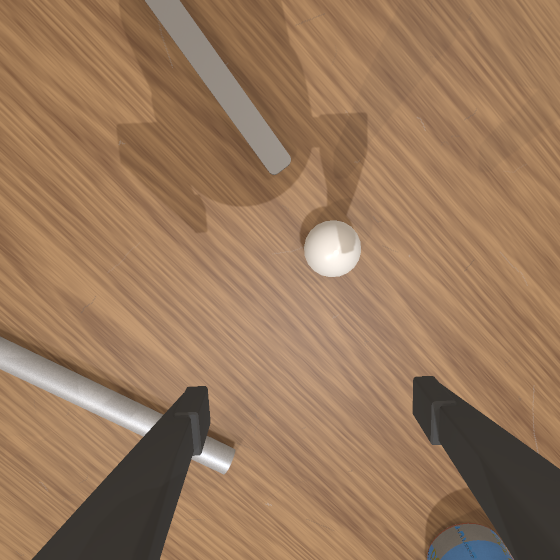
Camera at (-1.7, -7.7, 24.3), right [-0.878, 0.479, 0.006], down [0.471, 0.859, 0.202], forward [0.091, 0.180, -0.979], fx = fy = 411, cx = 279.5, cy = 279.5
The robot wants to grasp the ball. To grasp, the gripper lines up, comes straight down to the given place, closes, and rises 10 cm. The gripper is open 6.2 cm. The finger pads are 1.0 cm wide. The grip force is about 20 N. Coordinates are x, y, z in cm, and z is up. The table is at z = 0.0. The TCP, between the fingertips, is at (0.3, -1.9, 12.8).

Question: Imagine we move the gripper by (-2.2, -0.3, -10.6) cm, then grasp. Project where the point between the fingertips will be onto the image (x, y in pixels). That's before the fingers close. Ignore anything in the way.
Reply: (327, 285)

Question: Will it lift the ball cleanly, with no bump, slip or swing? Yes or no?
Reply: No
